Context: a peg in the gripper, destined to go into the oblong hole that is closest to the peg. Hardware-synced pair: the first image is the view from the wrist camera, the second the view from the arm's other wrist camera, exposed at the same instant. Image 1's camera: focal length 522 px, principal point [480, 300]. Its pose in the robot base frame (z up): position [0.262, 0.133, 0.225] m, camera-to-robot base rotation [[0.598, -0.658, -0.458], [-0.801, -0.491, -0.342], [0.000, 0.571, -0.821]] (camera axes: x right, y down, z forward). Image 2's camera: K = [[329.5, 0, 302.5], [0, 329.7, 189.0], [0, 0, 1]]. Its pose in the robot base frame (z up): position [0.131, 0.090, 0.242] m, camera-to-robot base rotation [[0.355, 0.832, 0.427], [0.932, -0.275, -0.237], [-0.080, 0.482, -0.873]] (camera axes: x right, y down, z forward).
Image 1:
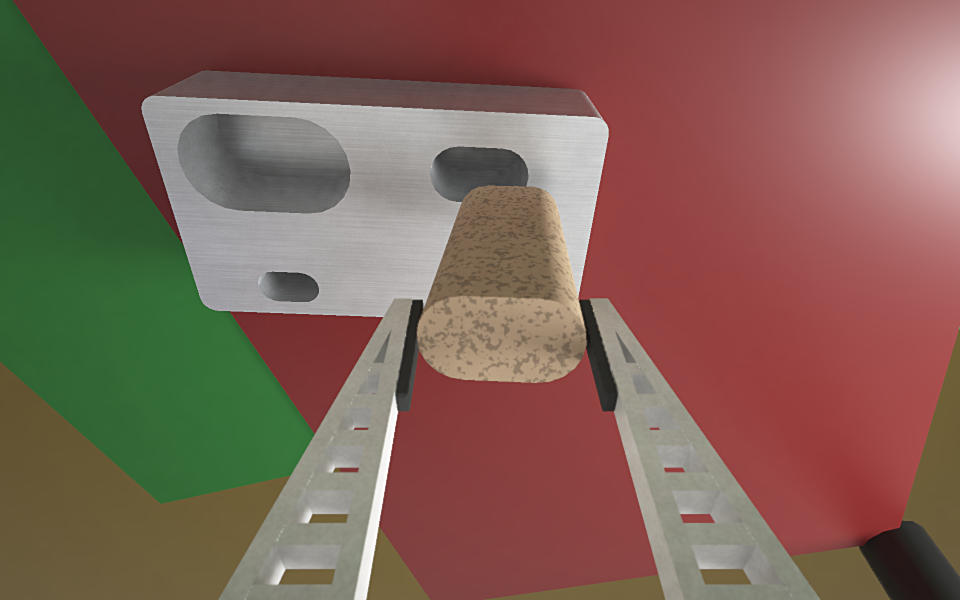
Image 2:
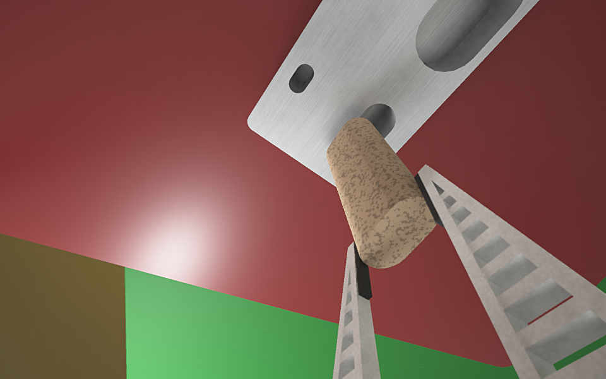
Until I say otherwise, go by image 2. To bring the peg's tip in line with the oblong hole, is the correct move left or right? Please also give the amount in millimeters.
Right, 13.6 mm
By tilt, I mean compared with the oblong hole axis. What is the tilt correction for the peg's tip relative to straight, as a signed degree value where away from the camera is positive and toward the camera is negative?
+4°
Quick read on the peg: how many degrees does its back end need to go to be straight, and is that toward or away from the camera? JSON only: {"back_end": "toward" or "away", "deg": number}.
{"back_end": "toward", "deg": 4}
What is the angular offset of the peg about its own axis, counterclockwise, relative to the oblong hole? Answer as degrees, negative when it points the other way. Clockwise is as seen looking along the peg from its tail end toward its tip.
+3
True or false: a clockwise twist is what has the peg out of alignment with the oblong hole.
False
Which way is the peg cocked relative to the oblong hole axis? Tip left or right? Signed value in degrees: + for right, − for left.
-8
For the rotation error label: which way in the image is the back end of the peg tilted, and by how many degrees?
Right, 8°
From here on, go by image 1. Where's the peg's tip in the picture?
[508, 213]
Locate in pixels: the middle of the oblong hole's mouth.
[479, 176]
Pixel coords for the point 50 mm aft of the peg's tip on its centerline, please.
[505, 268]
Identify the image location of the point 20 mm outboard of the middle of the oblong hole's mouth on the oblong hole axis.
[479, 198]
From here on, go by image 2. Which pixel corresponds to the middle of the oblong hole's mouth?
[370, 130]
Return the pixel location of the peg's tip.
[349, 143]
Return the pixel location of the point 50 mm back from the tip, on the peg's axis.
[371, 184]
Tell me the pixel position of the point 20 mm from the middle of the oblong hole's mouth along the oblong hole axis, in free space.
[373, 141]
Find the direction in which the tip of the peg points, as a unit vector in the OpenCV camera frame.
[-0.08, -0.50, 0.86]
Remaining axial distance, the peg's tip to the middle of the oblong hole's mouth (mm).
13.9 mm
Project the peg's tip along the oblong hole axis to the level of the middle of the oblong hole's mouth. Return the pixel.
[348, 136]
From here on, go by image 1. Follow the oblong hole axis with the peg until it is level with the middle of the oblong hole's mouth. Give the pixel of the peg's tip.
[507, 198]
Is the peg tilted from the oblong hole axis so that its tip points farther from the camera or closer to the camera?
Farther
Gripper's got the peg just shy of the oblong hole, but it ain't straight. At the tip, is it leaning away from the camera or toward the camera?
Away
